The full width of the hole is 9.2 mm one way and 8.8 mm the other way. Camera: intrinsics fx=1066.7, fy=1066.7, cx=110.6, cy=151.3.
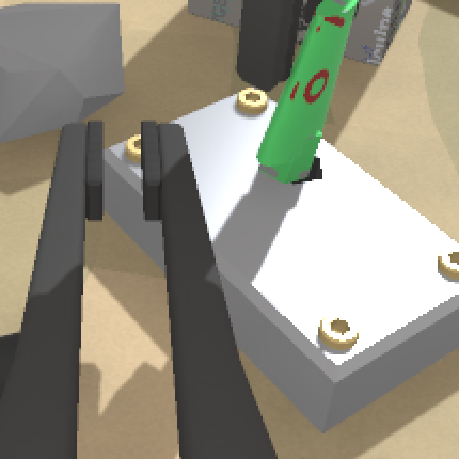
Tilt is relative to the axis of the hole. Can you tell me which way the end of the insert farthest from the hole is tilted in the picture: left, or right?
Right

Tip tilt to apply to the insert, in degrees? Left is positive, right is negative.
-7.8°

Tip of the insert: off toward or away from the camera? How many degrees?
Toward, 7.4°

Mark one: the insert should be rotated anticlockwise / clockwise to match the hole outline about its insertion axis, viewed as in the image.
clockwise

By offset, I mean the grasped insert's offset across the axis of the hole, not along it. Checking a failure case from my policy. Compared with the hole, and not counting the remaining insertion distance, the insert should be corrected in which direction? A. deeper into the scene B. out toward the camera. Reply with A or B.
A

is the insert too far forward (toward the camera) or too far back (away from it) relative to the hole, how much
too far forward, 2 mm

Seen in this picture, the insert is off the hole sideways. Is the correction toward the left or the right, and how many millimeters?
Toward the right, 3 mm
